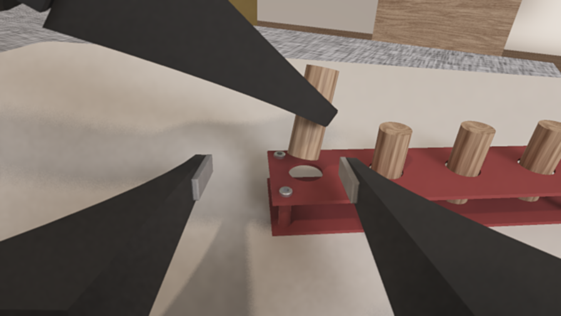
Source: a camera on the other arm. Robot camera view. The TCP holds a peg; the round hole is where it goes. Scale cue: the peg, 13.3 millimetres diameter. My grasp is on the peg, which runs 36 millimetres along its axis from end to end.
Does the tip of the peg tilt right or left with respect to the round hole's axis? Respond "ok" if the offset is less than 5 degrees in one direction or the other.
left
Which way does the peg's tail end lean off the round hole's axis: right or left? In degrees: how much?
right, 8 degrees
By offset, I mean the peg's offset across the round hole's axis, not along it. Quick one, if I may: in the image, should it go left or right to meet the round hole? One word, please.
right
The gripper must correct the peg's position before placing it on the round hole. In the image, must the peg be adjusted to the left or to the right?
To the right
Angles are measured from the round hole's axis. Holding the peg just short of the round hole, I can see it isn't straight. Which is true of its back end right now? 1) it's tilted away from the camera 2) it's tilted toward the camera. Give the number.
1
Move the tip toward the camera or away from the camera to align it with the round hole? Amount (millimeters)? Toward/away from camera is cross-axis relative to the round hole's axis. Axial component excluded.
away, 1.0 mm
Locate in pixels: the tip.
[302, 155]
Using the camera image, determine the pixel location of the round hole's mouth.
[305, 171]
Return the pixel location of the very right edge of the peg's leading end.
[318, 158]
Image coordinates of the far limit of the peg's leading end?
[302, 152]
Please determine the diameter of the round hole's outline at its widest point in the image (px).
34 px
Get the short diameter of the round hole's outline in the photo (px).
19 px
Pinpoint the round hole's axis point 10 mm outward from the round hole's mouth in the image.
[307, 151]
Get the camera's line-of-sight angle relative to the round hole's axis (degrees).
57 degrees
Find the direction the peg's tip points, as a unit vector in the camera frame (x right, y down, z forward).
[-0.20, 0.95, 0.23]
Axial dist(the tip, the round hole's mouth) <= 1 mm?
no
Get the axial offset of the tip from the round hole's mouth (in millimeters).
8.7 mm
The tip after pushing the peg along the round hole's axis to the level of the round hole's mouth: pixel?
[301, 172]
